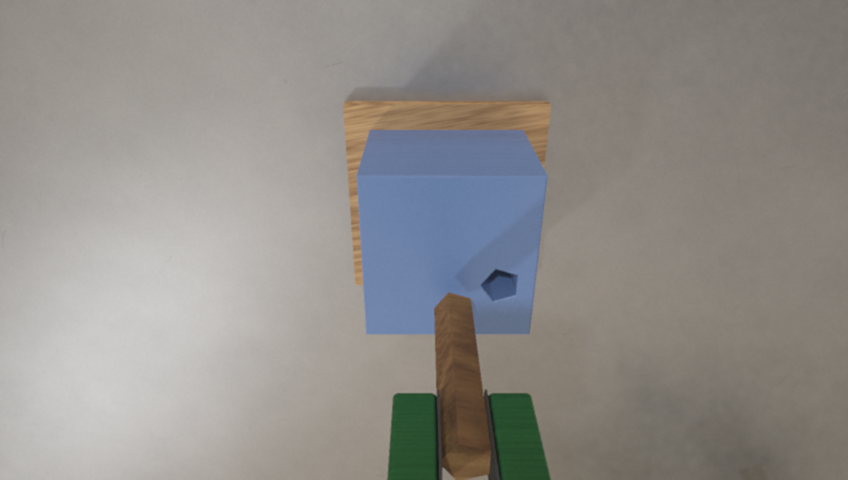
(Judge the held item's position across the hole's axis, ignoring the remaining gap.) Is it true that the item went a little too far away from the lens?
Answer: Yes
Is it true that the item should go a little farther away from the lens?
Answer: No
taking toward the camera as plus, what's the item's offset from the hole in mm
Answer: -0.6 mm
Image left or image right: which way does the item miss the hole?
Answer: Image left
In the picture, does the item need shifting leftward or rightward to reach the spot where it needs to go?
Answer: It needs shifting rightward.
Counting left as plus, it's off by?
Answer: 16.4 mm
